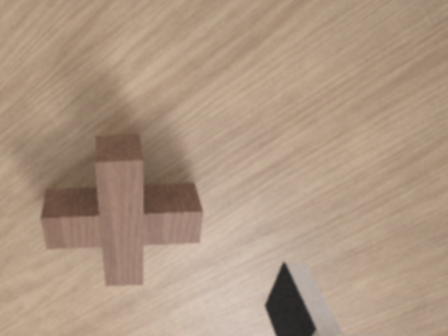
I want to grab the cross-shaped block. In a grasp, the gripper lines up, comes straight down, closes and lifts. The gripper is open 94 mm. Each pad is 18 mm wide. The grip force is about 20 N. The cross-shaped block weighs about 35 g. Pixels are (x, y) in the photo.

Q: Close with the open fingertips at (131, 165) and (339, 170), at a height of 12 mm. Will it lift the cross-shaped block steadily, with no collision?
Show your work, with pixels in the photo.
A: Way in: a finger hits the cross-shaped block at (130, 194).
Answer: No.
